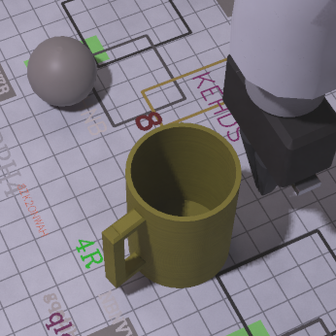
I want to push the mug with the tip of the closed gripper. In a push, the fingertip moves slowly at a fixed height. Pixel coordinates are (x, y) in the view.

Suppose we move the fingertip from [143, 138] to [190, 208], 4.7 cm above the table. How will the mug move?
It slides, and turns clockwise by about 15° (seen from above).
